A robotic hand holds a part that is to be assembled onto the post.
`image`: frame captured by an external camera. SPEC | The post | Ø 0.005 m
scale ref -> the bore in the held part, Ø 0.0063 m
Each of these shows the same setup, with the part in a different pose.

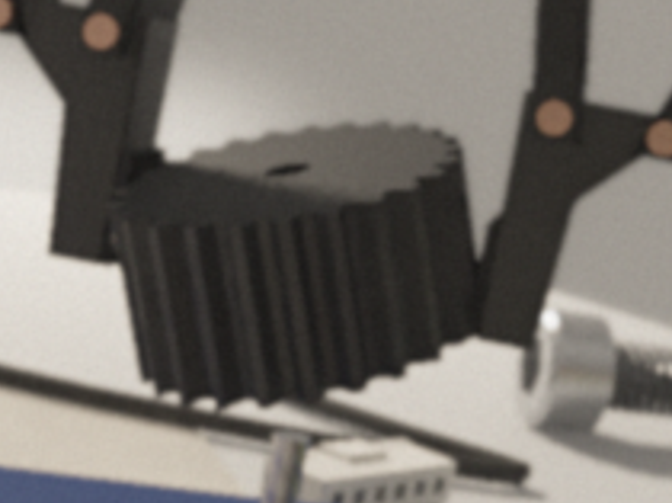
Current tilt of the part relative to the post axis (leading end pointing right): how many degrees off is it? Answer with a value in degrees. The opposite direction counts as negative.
19
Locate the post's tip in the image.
(292, 436)
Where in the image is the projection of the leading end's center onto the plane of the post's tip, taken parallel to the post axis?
(294, 430)
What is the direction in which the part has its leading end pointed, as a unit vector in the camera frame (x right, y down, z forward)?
[0.12, 0.97, 0.20]

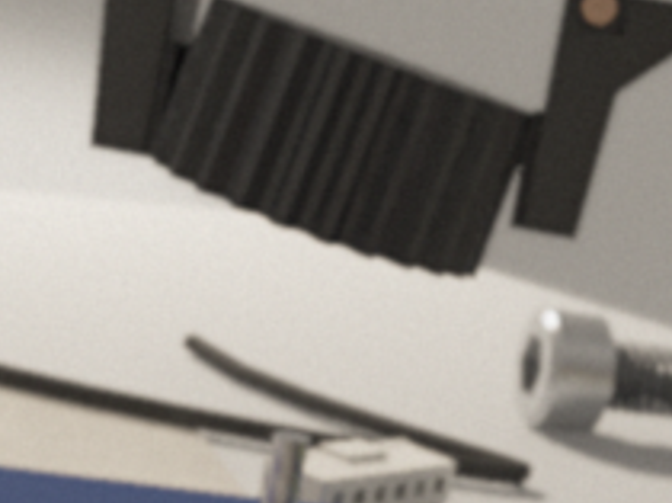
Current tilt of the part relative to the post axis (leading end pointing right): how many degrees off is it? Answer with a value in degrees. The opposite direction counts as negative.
-10
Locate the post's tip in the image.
(292, 436)
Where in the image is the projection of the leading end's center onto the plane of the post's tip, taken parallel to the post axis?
(274, 428)
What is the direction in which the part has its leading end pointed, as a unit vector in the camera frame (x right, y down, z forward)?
[-0.36, 0.93, -0.03]

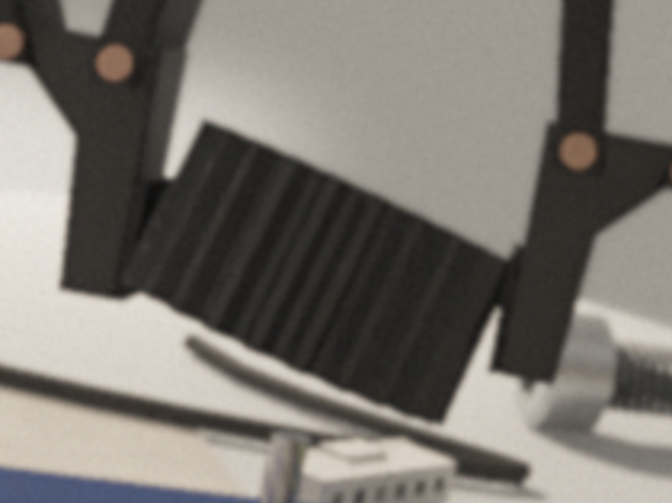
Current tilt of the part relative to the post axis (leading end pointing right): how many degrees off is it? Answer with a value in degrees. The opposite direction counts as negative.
-15
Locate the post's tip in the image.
(292, 436)
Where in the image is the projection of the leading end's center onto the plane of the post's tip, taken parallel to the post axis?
(268, 433)
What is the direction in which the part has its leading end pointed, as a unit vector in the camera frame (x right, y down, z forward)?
[-0.42, 0.89, -0.18]

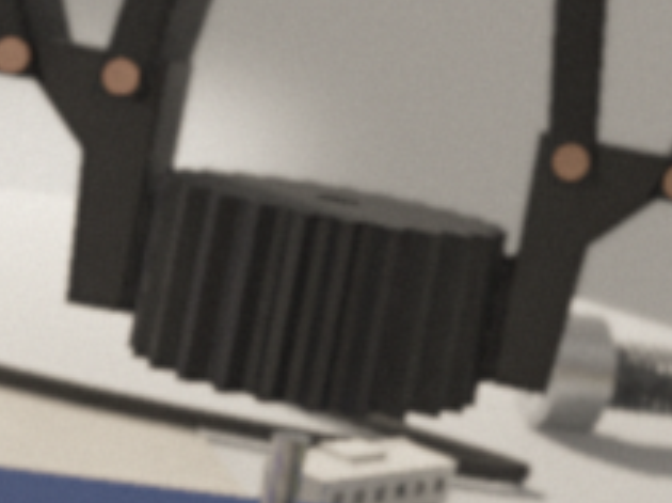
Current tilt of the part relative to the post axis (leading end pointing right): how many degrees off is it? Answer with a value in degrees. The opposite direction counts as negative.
0
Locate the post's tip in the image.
(292, 436)
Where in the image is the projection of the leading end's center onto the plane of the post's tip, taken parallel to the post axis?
(292, 436)
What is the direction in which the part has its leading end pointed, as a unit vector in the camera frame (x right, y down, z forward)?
[-0.19, 0.98, -0.03]
